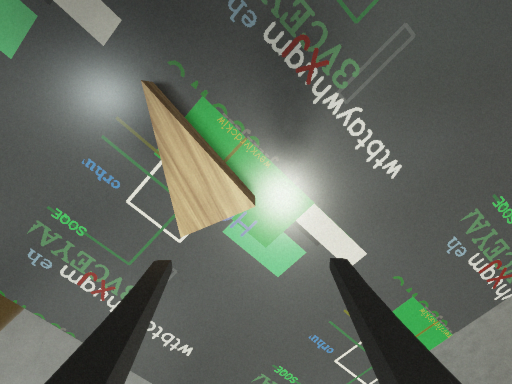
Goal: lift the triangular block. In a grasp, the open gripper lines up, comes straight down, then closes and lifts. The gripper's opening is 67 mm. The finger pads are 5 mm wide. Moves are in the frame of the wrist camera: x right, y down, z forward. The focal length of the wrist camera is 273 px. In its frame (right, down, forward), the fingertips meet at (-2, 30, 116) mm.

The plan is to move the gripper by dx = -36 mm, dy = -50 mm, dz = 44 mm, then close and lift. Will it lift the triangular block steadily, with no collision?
No.

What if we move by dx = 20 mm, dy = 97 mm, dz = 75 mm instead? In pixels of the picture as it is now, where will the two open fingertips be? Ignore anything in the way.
(233, 373) and (328, 372)
